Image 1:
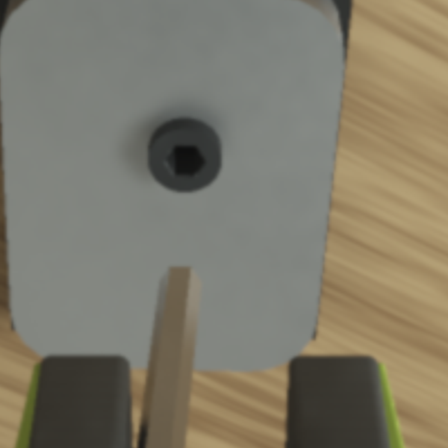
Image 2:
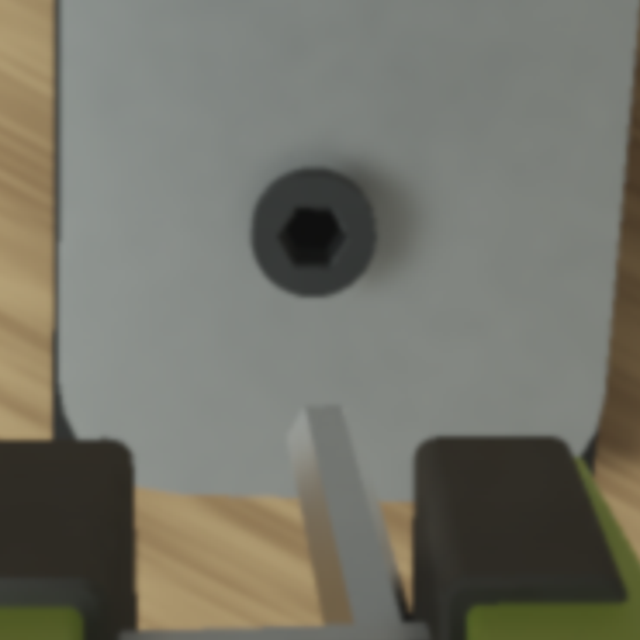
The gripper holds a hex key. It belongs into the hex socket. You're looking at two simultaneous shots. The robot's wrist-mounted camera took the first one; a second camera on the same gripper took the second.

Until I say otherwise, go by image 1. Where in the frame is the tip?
(180, 280)
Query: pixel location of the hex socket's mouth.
(184, 161)
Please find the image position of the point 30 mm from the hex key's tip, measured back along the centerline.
(162, 434)
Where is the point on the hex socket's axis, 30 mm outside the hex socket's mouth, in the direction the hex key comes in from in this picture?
(181, 274)
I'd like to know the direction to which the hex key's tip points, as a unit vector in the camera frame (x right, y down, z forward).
[0.06, -0.59, 0.80]
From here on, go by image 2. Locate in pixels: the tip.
(322, 434)
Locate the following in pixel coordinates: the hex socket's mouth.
(313, 237)
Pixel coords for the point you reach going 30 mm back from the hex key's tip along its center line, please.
(359, 584)
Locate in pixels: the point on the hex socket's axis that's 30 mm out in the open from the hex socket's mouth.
(320, 328)
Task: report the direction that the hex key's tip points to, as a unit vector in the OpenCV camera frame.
[-0.06, -0.32, 0.95]
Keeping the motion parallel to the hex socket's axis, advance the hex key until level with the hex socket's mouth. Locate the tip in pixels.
(313, 297)
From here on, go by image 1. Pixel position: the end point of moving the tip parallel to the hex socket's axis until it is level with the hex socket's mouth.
(184, 129)
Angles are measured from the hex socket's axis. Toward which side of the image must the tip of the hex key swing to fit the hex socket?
Left
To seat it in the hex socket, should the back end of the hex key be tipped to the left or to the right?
right
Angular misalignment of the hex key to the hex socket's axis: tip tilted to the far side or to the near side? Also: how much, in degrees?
0 degrees
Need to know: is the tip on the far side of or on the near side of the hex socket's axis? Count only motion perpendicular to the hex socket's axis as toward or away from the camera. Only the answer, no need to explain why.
near side
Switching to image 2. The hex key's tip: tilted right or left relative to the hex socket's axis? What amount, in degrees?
left, 3 degrees
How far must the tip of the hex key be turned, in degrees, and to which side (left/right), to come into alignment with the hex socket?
3 degrees, right
